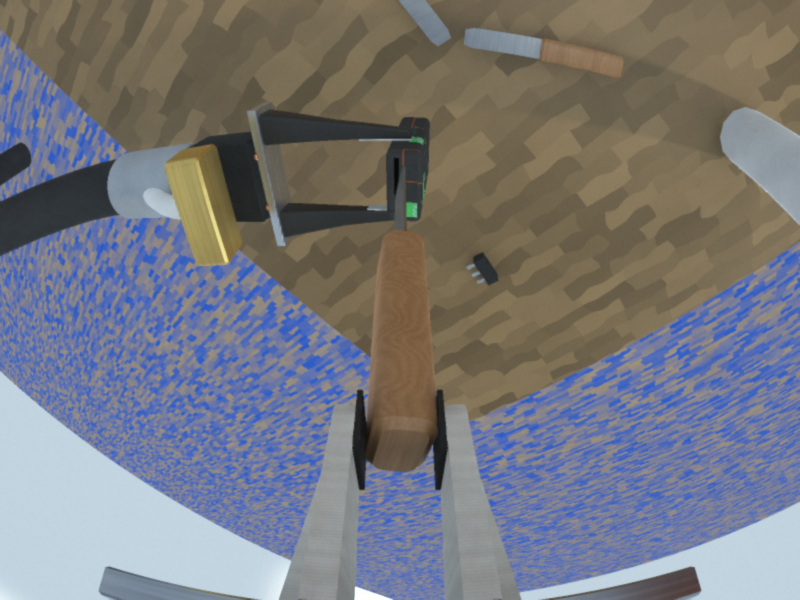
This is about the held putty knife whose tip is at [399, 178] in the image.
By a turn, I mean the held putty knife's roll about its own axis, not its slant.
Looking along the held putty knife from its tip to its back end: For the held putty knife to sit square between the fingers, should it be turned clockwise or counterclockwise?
clockwise
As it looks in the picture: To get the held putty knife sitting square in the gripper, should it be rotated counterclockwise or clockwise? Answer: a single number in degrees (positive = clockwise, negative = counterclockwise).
-11
